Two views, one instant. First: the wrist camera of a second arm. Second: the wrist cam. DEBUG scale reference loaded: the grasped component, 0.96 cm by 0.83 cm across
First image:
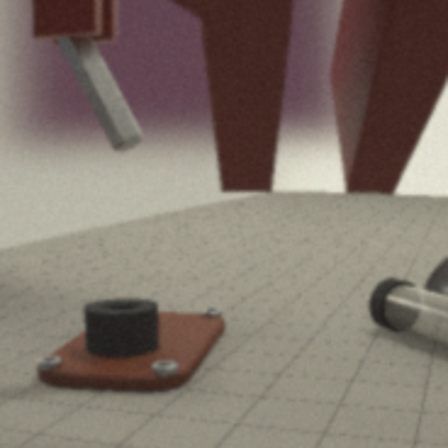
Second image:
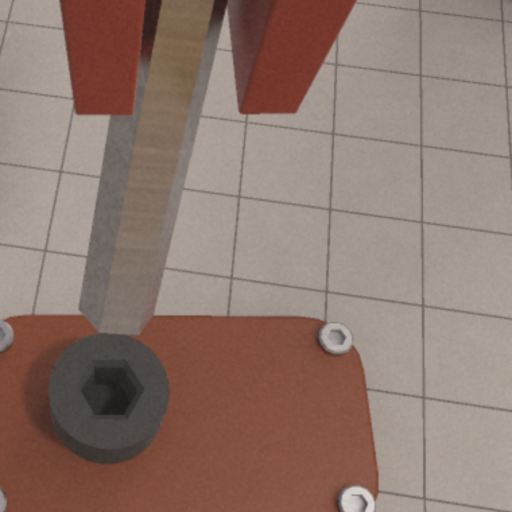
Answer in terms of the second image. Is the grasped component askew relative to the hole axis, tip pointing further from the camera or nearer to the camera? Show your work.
If it were straight, the grasped component would be seen about 22° from end-on
It's seen about 52° from end-on
Its top leans 52 - 22 = 30° further from the camera, so its tip points nearer to the camera
Answer: Nearer
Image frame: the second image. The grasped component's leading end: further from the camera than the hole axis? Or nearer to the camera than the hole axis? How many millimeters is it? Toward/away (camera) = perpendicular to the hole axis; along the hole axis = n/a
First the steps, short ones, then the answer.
The second image: tip at (115, 315), hole at (109, 389)
The first image: tip at (129, 145), hole at (121, 305)
Let g be the gap along the axis, d the offset away from the second image's camera, and s the offset to the right in the second image
s ≈ -0.4 mm
In the second image it looks 9.2 mm out along the axis: 0.29 g + 0.96 d = 9.2
In the first image it looks 43.9 mm out along the axis: 0.98 g + 0.08 d + 0.18 s = 43.9
Solving: g = 45.2 mm, d = -4.1 mm
Answer: 4.1 mm nearer
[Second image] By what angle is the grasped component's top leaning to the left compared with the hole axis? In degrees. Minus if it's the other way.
-4
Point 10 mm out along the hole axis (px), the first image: (119, 270)
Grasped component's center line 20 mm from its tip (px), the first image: (98, 85)
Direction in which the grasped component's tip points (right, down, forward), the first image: [0.46, 0.89, 0.02]
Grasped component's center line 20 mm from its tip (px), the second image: (143, 177)
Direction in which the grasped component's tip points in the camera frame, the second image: [-0.13, 0.79, 0.60]
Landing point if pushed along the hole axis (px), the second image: (104, 411)
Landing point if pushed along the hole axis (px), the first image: (134, 306)
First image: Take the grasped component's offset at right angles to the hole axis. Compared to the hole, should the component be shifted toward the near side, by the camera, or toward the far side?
Toward the far side, 2.1 mm.
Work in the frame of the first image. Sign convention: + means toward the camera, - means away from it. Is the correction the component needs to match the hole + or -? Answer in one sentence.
The correction is -.
